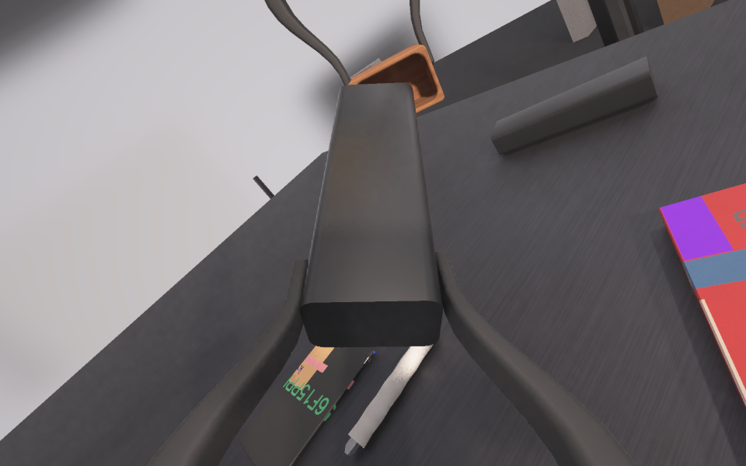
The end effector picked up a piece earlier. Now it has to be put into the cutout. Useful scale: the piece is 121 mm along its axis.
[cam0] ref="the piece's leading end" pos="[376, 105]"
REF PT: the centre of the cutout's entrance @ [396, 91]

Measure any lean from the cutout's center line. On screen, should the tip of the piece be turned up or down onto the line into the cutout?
down
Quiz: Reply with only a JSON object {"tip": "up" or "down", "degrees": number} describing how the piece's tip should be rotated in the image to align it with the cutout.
{"tip": "down", "degrees": 17}
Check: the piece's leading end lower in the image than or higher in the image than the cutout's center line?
lower
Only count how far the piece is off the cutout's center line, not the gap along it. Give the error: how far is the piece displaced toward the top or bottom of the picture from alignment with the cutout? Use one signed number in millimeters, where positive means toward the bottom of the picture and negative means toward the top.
+5.4 mm
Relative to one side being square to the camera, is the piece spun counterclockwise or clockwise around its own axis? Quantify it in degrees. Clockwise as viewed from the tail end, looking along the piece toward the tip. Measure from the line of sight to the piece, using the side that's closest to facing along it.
4° counterclockwise
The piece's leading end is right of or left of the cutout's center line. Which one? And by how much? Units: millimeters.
9.9 mm left
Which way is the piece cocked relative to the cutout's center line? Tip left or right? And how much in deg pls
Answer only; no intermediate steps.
0°
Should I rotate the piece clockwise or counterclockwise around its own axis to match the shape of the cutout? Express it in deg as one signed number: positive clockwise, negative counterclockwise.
-23
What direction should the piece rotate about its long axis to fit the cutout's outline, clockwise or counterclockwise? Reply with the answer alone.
counterclockwise
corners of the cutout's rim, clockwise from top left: [351, 86], [422, 49], [440, 97], [373, 130]
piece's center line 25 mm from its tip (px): [375, 132]
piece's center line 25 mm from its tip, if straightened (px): [376, 115]
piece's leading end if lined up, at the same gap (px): [397, 93]
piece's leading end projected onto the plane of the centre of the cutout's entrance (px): [376, 103]
